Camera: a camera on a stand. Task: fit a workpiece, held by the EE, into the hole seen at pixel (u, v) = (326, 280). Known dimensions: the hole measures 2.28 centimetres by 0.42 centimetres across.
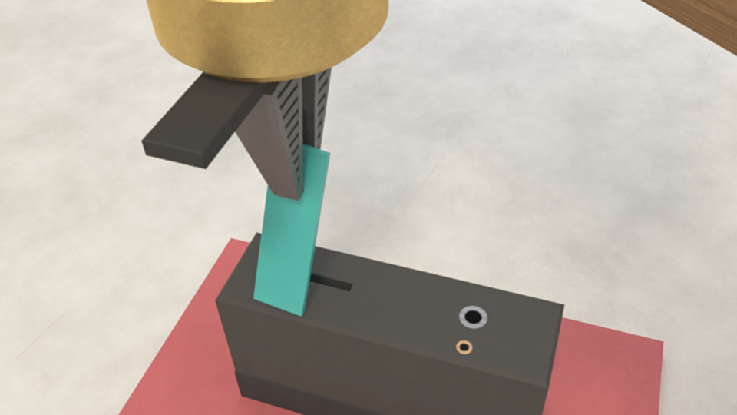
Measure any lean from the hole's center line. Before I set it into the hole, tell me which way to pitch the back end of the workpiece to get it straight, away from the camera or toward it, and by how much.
Toward the camera by 12.3°

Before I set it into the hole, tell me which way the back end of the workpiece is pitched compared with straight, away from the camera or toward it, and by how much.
Away from the camera by 12.3°

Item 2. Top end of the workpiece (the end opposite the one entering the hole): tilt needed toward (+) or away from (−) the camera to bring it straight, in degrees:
12.3°

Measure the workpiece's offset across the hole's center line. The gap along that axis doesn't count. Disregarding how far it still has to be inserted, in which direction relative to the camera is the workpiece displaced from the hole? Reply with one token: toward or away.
toward

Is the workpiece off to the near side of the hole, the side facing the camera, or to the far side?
near

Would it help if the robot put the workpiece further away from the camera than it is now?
Yes

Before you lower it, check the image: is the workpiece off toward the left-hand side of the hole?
Yes

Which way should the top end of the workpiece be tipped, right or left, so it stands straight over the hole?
It should be tipped left.
